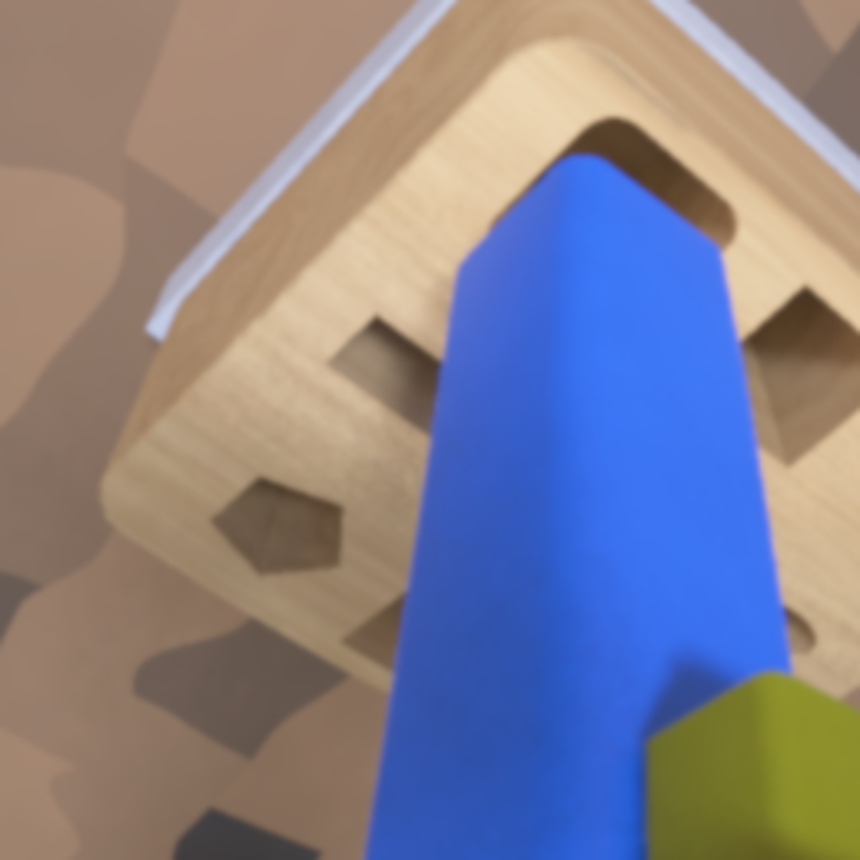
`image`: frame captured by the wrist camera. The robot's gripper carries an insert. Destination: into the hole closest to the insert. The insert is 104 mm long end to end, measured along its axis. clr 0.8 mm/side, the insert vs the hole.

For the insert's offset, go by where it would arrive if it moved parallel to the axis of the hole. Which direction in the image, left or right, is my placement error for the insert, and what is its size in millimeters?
Left, 4.4 mm
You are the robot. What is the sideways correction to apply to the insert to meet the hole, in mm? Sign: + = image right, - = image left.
+4.4 mm
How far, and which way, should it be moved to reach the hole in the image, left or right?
4.4 mm right
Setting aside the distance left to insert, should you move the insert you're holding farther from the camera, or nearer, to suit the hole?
Farther
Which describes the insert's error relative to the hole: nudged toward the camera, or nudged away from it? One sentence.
It's nudged toward the camera.
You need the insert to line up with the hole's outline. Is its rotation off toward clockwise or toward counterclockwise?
It's off toward counterclockwise.
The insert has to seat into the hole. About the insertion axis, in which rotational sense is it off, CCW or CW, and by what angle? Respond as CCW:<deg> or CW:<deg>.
CCW:3
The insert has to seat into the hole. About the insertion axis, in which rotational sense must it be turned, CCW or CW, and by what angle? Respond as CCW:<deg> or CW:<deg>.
CW:3
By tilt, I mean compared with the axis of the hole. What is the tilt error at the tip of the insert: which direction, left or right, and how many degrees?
Right, 3°
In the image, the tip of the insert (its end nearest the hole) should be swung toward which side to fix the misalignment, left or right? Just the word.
left
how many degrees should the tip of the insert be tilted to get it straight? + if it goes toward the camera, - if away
-3°
